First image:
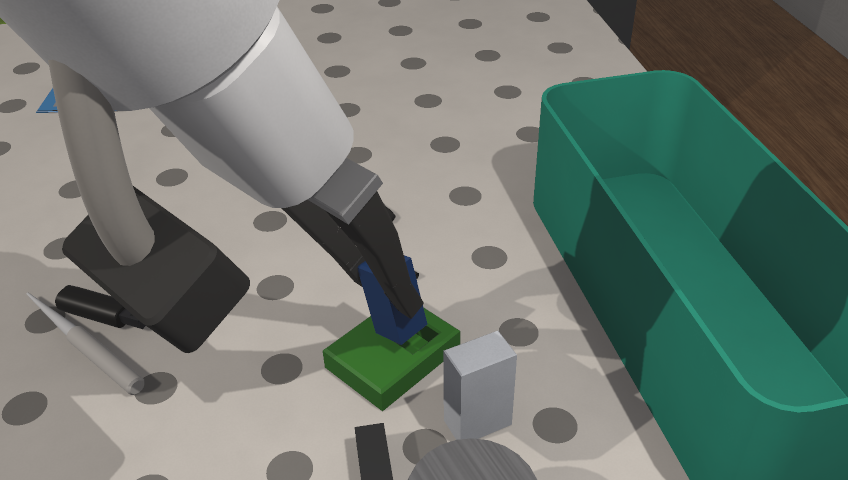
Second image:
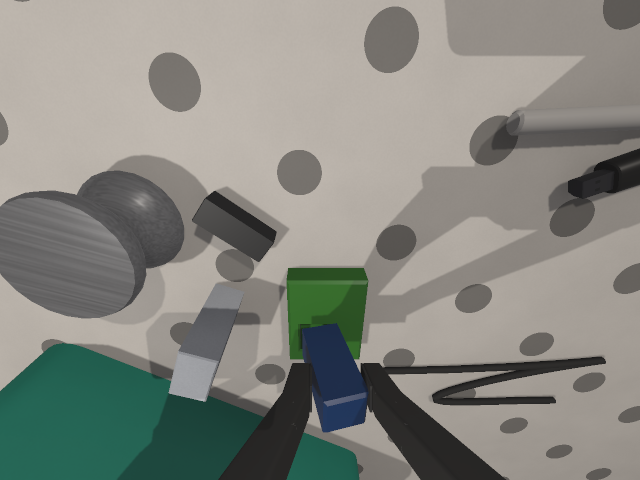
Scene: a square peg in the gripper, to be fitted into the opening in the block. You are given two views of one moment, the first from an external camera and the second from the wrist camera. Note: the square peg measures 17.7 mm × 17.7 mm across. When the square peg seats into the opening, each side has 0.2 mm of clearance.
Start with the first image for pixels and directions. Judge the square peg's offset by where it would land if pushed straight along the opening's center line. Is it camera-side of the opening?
Yes.
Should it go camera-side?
No.
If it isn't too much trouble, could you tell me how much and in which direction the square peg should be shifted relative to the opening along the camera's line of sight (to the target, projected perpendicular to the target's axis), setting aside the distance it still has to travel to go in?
3.6 mm away from the camera
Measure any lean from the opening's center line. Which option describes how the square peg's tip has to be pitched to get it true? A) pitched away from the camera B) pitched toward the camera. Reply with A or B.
A
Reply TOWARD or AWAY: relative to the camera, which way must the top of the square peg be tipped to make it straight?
TOWARD
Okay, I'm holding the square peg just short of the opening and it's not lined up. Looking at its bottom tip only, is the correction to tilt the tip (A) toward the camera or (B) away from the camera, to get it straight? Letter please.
B
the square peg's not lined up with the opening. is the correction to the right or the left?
to the right
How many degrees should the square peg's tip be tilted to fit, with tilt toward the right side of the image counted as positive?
-9.8°
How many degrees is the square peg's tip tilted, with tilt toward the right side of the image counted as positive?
9.8°
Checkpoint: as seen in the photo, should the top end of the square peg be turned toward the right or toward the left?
right
